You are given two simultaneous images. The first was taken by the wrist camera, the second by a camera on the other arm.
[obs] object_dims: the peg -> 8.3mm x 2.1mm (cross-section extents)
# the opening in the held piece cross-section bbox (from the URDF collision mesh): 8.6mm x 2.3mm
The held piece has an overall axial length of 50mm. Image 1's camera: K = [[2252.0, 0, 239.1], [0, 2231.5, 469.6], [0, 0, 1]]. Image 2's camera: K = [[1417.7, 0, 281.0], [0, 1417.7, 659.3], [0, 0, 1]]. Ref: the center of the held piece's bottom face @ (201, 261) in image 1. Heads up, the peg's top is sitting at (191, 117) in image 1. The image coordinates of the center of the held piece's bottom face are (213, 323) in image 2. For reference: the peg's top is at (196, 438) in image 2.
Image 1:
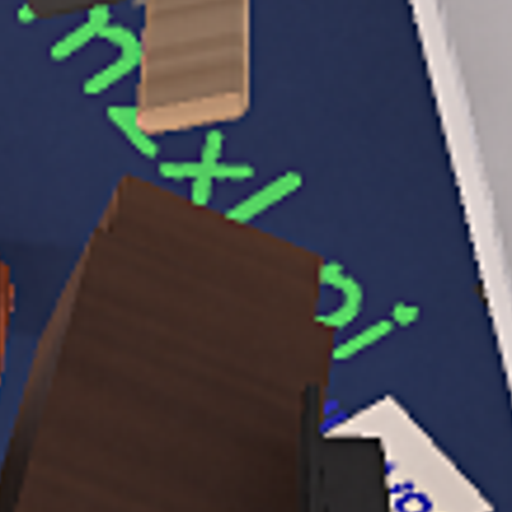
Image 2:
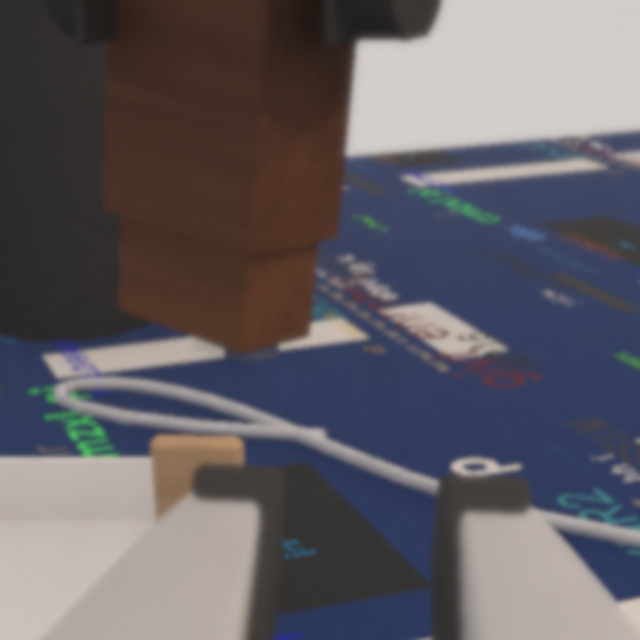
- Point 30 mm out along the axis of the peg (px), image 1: (180, 356)
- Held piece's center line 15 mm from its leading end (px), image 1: (173, 388)
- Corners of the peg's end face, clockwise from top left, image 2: (157, 435), (237, 436), (235, 440), (155, 439)
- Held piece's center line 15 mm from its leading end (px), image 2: (223, 150)
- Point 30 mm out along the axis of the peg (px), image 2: (176, 74)
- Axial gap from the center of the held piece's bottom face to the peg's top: 0.8 cm
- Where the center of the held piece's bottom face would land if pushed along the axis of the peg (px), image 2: (217, 410)
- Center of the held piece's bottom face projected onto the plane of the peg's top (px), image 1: (203, 201)

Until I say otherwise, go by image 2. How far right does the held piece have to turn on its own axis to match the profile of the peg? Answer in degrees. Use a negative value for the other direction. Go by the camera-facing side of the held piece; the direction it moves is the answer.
36.5

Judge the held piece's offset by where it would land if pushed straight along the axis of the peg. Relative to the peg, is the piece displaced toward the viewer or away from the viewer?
Away from the viewer

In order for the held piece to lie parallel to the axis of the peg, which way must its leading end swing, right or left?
Right

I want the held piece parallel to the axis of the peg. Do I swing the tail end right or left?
Left

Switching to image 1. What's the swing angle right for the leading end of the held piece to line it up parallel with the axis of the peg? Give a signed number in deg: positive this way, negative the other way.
-5.7

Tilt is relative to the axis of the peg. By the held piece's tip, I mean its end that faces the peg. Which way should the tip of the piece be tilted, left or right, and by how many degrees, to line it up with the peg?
Left, 5.7 degrees

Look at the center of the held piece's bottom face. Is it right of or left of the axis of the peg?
Right

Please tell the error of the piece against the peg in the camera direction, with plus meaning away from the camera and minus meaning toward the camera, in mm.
+7 mm

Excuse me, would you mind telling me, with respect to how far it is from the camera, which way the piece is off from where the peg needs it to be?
Too far from the camera
